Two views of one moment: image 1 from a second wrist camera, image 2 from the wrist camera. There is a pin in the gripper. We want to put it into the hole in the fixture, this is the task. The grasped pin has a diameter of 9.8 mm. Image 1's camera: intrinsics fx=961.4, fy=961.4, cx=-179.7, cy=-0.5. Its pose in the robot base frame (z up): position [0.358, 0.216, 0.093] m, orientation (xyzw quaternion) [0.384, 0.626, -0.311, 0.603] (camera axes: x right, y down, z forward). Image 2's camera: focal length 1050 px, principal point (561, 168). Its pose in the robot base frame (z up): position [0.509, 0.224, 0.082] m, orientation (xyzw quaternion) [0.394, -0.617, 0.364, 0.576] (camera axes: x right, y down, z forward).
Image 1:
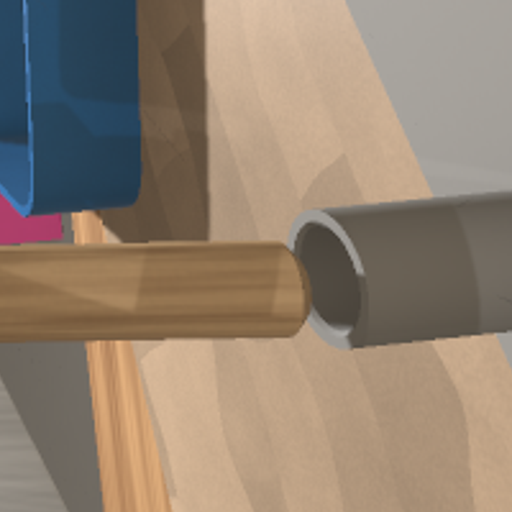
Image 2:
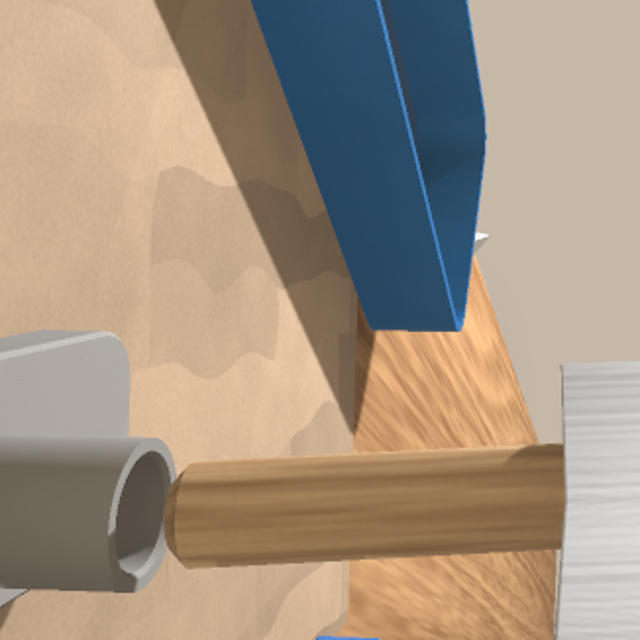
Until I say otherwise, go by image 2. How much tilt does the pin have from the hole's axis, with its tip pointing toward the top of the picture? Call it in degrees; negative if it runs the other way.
-4
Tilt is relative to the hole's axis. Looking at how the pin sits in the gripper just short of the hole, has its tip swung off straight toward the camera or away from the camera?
Its tip has swung 4° toward the camera.
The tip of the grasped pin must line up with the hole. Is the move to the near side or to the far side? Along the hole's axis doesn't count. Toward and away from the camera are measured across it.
Far side
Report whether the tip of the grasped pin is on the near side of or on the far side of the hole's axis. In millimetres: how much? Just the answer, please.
0.7 mm to the near side
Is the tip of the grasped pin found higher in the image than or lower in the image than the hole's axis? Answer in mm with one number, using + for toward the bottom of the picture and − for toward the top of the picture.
0.1
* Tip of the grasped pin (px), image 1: (295, 287)
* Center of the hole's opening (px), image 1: (325, 278)
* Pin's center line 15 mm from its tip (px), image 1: (152, 290)
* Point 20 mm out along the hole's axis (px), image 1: (141, 296)
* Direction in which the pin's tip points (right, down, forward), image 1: [1.00, -0.02, -0.02]
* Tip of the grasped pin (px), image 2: (176, 515)
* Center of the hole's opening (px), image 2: (145, 513)
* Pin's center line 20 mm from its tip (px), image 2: (385, 504)
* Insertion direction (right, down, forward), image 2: [-1.00, -0.01, 0.07]
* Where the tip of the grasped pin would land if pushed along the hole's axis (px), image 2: (141, 514)
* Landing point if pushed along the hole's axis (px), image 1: (326, 284)
